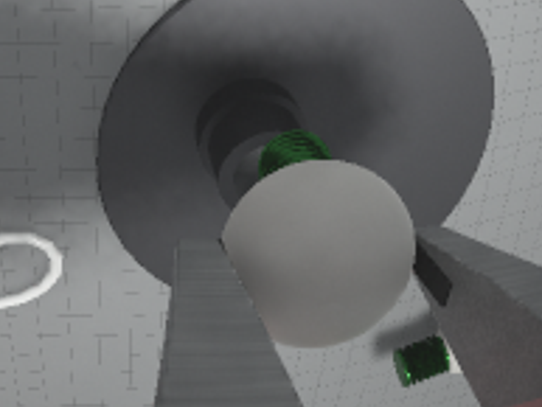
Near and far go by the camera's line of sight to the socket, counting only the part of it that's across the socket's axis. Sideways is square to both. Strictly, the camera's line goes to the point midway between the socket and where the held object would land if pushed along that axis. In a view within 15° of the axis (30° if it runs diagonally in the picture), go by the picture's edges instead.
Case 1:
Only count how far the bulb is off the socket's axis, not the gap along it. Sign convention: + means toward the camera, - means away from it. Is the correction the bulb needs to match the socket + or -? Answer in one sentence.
The correction is -.

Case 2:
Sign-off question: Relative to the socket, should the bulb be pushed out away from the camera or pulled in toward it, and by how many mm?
Out away from the camera, 9.4 mm

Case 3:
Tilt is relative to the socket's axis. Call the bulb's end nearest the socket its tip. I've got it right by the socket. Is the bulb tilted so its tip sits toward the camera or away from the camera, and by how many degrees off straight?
Tip away from the camera, 6°

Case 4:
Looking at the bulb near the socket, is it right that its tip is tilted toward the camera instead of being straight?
No

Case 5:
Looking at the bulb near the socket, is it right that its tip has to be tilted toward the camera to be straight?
Yes

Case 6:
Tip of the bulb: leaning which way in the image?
Right

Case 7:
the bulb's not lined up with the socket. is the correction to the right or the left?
to the left

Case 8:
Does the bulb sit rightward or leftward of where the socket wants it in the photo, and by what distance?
Rightward, 5.7 mm

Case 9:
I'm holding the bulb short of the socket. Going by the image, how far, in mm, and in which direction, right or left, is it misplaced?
5.7 mm, right
